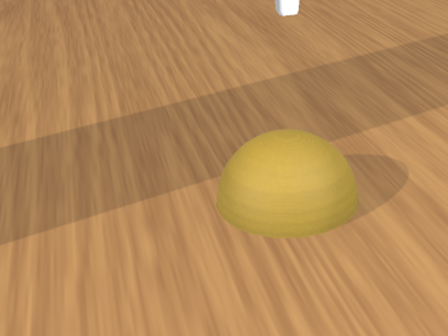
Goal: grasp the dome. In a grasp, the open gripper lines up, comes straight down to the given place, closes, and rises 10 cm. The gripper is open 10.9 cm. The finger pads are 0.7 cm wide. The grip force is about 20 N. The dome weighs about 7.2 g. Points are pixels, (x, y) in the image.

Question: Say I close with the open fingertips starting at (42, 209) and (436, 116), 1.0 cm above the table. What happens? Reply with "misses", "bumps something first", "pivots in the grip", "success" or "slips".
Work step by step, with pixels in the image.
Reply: Way in: clear.
The fingers overlap it by 0.8 cm from their tips.
They meet a corner or a slope.
That's too steep for friction to hold.
Answer: slips
